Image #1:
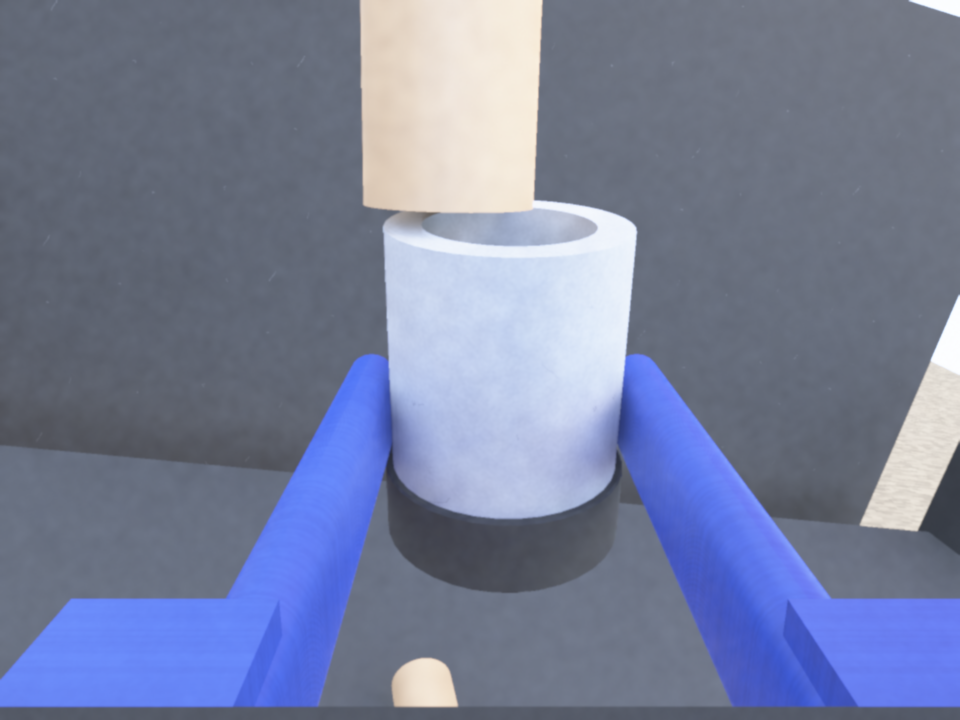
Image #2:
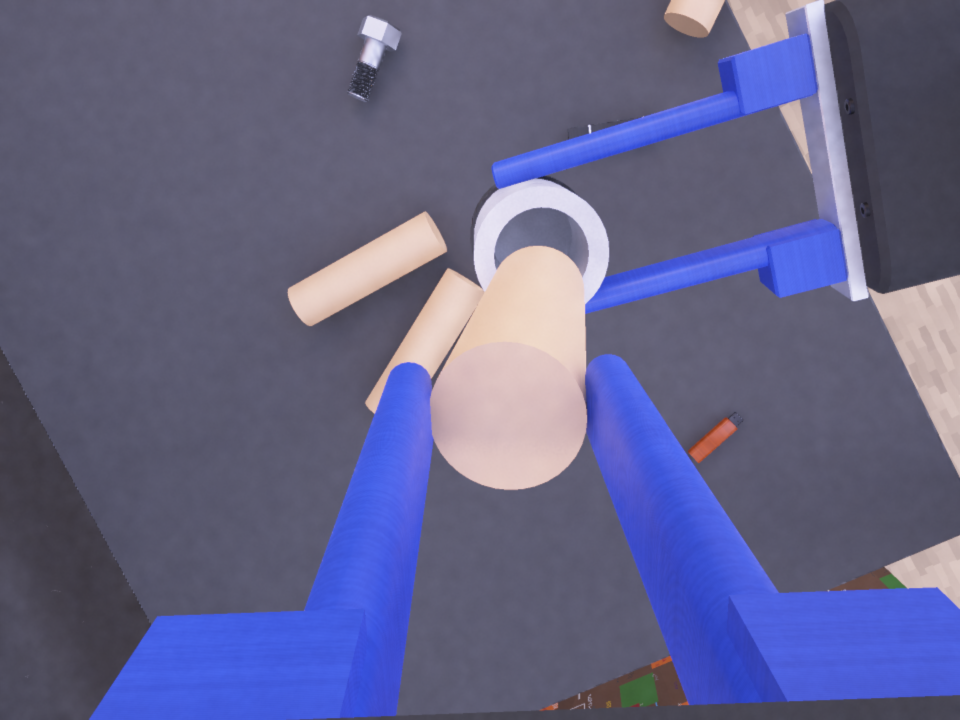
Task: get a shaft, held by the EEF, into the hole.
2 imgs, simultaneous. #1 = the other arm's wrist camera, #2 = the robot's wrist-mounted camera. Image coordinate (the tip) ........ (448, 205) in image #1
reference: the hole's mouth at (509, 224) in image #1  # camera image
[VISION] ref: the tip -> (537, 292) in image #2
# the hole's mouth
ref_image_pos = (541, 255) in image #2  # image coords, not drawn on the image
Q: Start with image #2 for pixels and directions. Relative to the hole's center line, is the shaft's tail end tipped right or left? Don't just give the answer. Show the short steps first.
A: Tip at (537, 292)
50 mm back along its center line: (527, 332)
If it were straight, that would be at (552, 328)
The difference has a component of 24.6 px left
At about 3.71 px/mm, that's 24.6 / 3.71 = 6.6 mm
Its tail end leans asin(6.6 / 50) = 8° that way, so its tip points right
Answer: left

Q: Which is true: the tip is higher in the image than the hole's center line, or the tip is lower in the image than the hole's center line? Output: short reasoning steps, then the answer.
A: Tip at (537, 292), hole at (541, 255)
Gap along the axis ≈ 2.2 mm
Pushed straight in, it lands at (537, 290)
Its miss has a component of 35.4 px down in the image
Scale that way ≈ 2.98 px/mm
Offset = 35.4 / 2.98 = 11.9 mm
Answer: lower

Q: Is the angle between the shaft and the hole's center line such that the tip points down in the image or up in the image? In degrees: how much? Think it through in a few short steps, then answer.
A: Tip at (537, 292)
50 mm back along its center line: (527, 332)
If it were straight, that would be at (552, 328)
The difference has a component of 4.3 px down in the image
At about 3.6 px/mm, that's 4.3 / 3.6 = 1.2 mm
Its tail end leans asin(1.2 / 50) = 1° that way, so its tip points up in the image
Answer: 1° up
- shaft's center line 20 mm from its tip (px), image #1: (450, 90)
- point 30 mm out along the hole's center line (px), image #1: (514, 42)
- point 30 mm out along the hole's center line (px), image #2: (550, 271)
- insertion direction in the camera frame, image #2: [-0.01, -0.28, 0.96]
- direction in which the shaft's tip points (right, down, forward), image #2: [0.13, -0.30, 0.94]
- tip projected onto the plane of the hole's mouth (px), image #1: (448, 218)

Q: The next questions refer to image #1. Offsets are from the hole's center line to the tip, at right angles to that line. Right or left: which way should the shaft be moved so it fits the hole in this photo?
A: right
